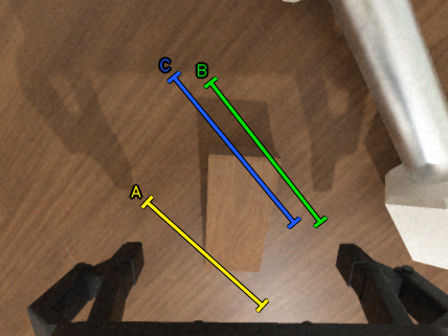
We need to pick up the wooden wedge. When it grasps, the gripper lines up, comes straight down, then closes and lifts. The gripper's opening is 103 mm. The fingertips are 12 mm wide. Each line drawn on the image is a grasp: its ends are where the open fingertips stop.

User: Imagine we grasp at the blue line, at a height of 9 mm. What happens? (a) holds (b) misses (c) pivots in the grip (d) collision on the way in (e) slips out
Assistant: e
